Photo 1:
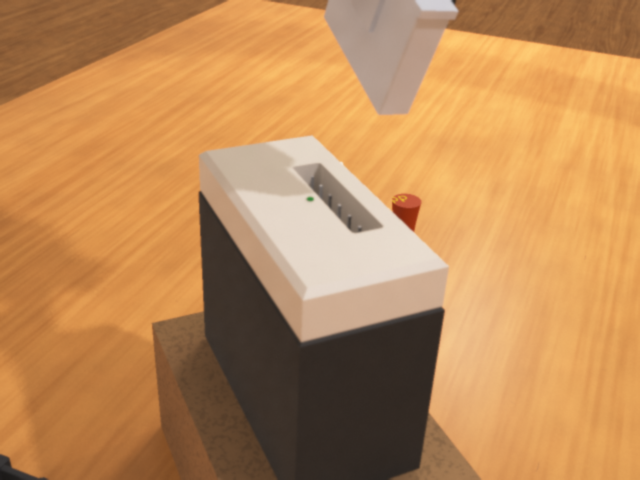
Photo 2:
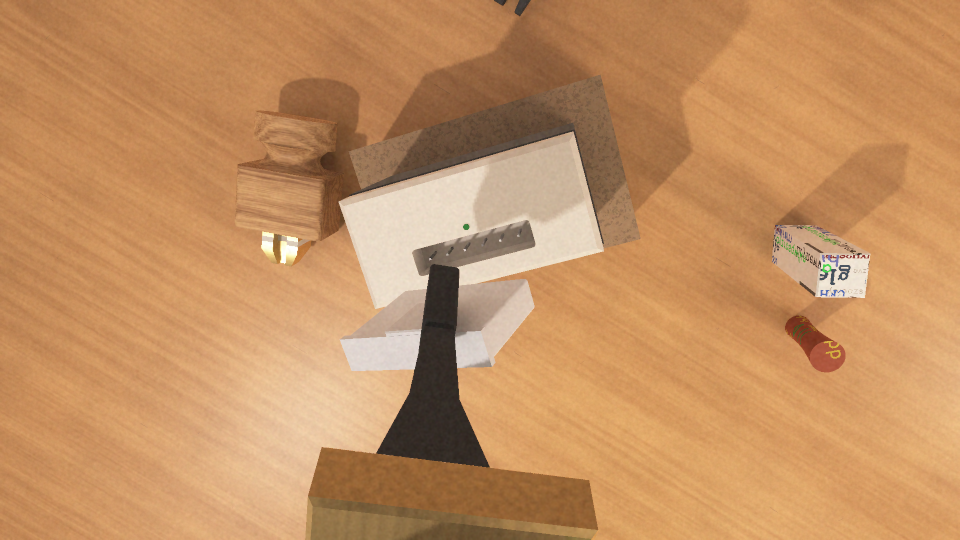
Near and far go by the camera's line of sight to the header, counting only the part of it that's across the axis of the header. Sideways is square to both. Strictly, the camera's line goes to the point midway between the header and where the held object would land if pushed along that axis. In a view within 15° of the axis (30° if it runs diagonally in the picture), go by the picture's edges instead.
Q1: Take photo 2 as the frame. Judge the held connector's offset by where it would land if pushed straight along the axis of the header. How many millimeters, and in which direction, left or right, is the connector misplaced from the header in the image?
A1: 5.6 mm, right

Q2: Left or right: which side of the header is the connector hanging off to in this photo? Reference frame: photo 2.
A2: right

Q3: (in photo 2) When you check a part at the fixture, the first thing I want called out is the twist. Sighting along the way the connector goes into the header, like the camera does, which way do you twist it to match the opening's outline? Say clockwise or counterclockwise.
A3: counterclockwise

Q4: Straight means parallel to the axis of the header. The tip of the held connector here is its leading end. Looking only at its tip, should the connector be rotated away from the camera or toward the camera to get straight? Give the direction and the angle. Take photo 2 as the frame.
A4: Away from the camera, 18°

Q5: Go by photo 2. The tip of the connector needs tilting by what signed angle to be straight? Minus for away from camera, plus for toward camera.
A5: -18°

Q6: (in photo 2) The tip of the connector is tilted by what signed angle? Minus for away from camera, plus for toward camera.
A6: +18°

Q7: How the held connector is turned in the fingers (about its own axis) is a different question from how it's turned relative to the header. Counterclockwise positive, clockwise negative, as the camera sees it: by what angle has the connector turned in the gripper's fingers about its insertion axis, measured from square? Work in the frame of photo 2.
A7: 29°

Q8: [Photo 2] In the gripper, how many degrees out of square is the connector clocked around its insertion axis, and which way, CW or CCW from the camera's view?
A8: 29° CCW

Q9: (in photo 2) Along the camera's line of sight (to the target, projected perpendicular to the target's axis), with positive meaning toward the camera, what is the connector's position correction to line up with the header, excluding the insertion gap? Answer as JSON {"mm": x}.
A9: {"mm": 3.6}

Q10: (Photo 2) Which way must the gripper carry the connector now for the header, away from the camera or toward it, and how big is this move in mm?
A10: Toward the camera, 3.6 mm.

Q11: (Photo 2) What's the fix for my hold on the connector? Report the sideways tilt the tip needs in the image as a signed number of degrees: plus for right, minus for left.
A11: -11°

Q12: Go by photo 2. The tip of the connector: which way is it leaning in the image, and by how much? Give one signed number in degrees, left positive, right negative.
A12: -11°

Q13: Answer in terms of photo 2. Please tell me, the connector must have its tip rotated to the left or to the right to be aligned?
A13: To the left.
